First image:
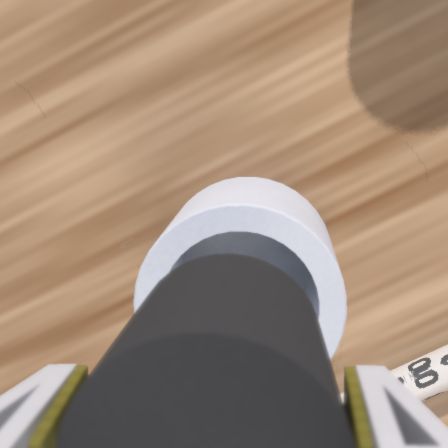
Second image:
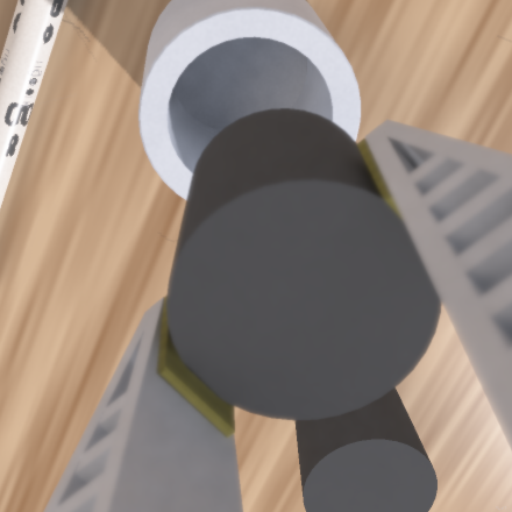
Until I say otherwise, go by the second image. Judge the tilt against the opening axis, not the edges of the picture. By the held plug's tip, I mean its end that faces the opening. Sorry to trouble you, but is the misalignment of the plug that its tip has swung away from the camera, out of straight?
Yes

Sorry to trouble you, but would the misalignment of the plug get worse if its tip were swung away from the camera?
Yes

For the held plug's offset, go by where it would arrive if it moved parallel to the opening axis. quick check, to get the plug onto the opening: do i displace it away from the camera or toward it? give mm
toward the camera, 3.8 mm

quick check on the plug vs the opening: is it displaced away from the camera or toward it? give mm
away from the camera, 3.8 mm

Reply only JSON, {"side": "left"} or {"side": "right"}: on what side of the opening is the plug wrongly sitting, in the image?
{"side": "right"}

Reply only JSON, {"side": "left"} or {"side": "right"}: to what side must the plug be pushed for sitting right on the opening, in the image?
{"side": "left"}

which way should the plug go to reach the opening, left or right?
left
